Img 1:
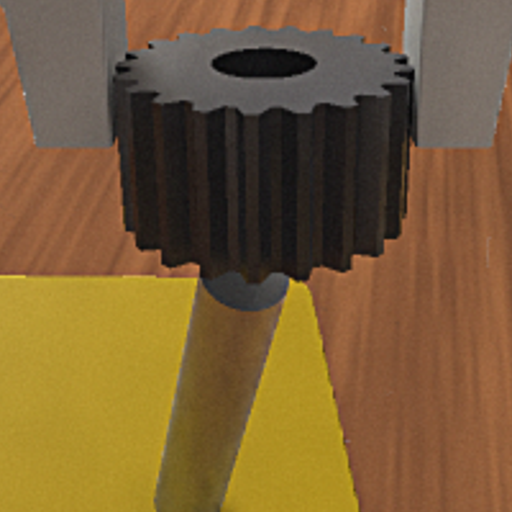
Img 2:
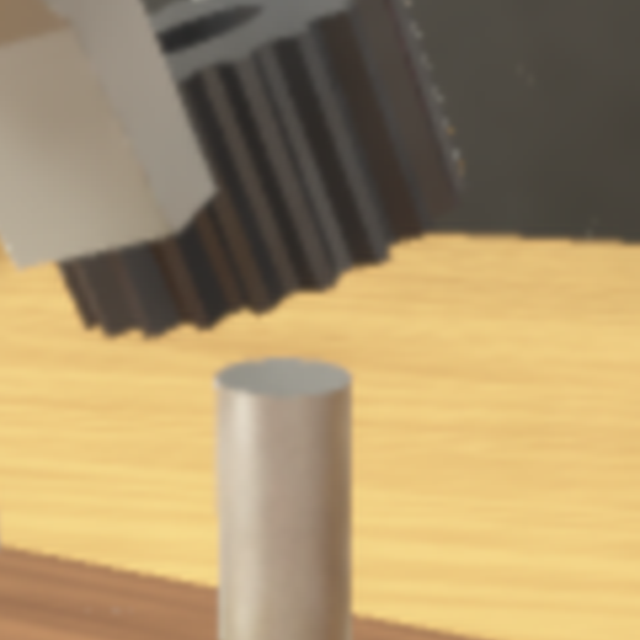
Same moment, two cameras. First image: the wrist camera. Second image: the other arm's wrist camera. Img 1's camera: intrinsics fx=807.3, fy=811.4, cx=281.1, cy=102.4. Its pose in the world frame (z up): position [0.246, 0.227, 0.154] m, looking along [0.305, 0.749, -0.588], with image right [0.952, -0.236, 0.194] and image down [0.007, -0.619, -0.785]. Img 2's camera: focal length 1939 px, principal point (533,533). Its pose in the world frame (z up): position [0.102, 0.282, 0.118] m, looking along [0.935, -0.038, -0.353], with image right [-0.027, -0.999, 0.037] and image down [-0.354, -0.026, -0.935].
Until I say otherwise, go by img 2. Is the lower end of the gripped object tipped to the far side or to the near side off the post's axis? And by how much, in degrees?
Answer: 4.6° to the far side
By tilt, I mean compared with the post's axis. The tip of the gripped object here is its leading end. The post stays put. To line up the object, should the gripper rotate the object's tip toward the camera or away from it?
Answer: Rotate the tip 4.6° toward the camera.
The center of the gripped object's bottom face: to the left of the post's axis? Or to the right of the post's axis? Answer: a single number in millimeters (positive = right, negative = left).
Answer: -1
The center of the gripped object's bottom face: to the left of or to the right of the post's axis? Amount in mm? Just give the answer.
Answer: 1 mm left
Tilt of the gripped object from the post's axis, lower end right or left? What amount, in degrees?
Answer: 19.9° right
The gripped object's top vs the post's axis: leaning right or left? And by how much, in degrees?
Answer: 19.9° left
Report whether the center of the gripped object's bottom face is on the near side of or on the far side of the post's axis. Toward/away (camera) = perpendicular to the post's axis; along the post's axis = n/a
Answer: Far side
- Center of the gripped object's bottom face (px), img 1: (265,207)
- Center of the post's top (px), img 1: (245,274)
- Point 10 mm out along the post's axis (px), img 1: (257,224)
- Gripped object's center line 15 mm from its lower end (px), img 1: (264,101)
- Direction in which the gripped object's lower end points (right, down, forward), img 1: [0.00, 0.94, 0.34]
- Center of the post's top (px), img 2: (284,376)
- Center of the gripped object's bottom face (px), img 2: (272,245)
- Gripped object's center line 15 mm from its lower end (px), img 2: (212,88)
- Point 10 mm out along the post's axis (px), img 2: (283,270)
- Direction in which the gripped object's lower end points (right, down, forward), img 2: [0.29, 0.85, 0.45]
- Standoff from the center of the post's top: 12 mm
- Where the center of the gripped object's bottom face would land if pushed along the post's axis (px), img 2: (274,373)
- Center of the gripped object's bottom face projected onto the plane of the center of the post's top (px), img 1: (249,268)
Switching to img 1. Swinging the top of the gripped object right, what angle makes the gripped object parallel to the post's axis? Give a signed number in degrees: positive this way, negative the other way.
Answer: 13.2
